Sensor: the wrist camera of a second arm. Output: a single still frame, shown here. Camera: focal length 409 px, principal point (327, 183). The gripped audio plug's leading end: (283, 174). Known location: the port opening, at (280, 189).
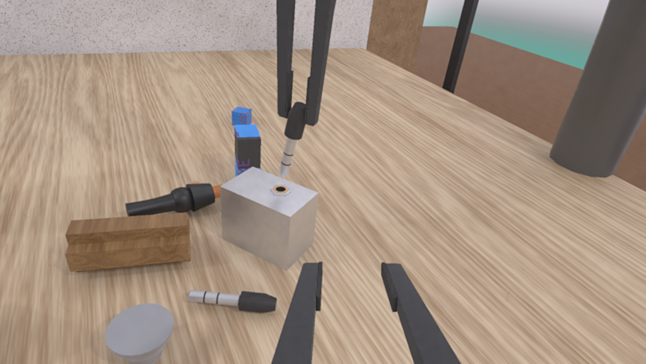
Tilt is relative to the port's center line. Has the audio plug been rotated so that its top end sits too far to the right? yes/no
yes
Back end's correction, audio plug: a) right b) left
b
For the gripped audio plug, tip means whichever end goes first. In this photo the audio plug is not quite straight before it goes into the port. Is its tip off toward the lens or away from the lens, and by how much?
Away from the lens, 5°
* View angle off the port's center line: 57 deg
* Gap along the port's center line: 11 mm
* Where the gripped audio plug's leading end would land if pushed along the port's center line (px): (282, 188)
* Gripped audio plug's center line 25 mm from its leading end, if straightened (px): (285, 139)
